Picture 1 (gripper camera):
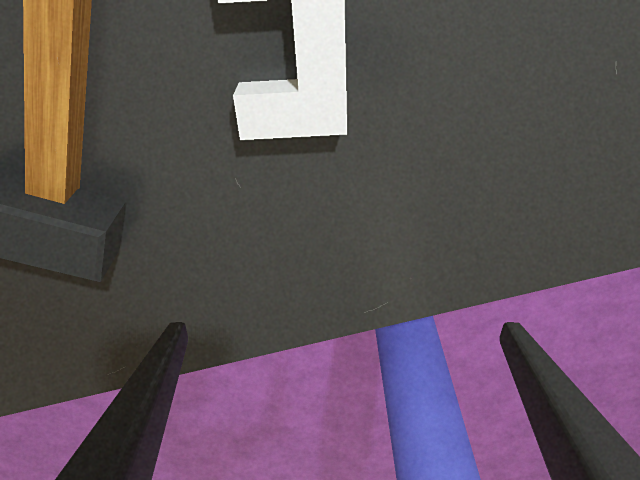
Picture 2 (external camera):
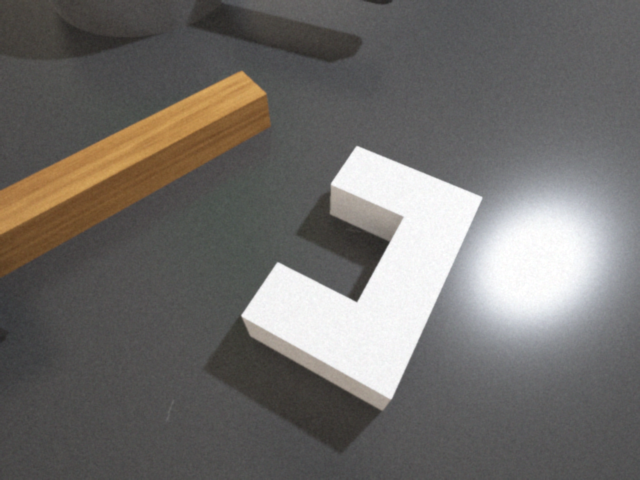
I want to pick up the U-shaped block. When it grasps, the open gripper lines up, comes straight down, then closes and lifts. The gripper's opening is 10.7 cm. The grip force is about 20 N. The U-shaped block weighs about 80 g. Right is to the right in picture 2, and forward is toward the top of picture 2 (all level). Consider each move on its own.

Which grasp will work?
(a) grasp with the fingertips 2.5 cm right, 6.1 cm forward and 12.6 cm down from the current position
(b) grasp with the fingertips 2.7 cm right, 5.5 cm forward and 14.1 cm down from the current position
(b)

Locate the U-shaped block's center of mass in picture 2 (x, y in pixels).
(378, 270)

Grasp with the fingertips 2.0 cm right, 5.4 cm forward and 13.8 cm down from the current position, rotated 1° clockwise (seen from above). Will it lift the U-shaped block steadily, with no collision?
Yes.

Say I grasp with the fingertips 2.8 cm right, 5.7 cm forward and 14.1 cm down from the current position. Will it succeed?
Yes.

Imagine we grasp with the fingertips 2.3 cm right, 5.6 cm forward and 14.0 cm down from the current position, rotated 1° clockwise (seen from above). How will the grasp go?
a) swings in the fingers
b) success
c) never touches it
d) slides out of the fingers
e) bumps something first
b

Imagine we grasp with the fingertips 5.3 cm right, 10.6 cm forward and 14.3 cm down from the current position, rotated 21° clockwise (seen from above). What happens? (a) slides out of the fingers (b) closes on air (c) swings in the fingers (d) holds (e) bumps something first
a

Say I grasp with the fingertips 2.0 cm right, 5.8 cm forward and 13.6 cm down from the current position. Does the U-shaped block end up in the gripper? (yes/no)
yes

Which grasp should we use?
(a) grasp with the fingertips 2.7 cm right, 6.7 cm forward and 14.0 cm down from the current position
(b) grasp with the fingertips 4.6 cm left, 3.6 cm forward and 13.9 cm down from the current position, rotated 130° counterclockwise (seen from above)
(a)
